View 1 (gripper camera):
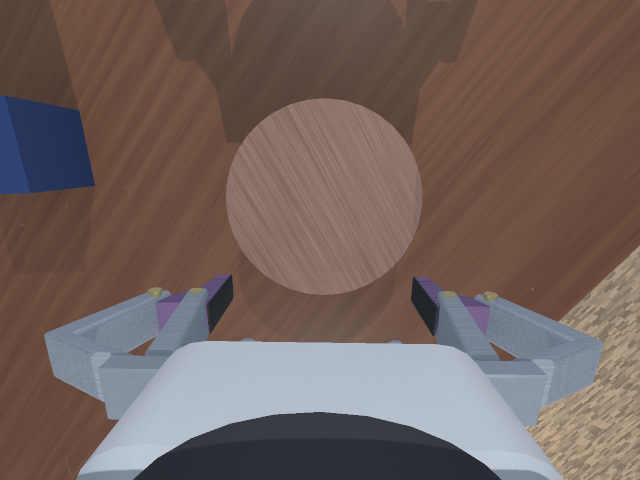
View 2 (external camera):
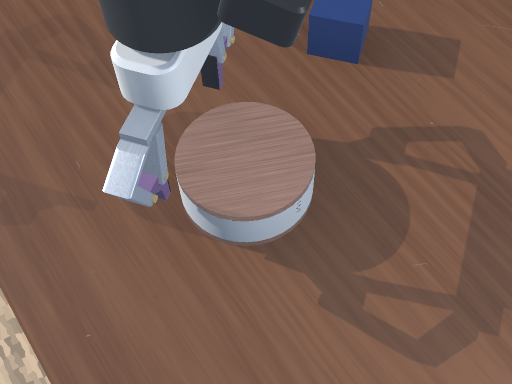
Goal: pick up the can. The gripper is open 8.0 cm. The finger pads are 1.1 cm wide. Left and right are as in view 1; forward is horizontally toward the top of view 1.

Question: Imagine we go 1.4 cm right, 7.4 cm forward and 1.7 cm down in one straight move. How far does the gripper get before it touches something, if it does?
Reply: About 2.4 cm
